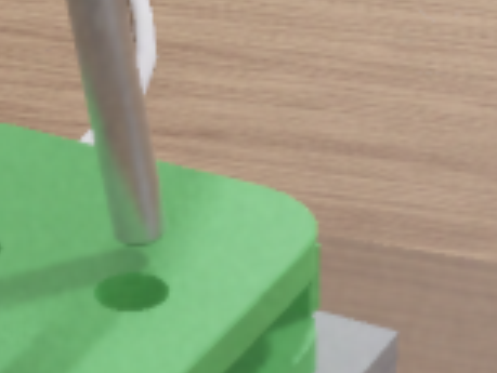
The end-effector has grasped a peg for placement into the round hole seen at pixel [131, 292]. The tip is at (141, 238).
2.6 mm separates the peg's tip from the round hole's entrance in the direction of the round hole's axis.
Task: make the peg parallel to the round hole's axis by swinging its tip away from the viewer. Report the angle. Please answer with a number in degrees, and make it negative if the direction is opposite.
4.7
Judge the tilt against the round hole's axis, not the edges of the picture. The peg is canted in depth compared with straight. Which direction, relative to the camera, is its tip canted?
Toward the camera
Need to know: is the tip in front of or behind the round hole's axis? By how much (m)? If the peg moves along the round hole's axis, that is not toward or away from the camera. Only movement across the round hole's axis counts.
Behind, 0.0092 m
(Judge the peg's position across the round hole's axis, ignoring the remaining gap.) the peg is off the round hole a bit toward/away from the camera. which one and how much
away, 9.2 mm
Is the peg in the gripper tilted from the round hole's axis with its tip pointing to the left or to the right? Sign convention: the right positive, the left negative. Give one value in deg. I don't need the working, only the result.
6.7
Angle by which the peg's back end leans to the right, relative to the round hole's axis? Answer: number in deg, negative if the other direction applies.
-6.7
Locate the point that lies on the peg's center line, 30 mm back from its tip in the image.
(99, 16)
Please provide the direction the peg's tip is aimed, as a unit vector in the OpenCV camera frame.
[0.10, 0.82, 0.56]
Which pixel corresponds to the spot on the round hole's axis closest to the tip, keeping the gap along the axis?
(130, 274)
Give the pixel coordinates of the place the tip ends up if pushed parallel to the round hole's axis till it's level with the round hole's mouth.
(142, 255)
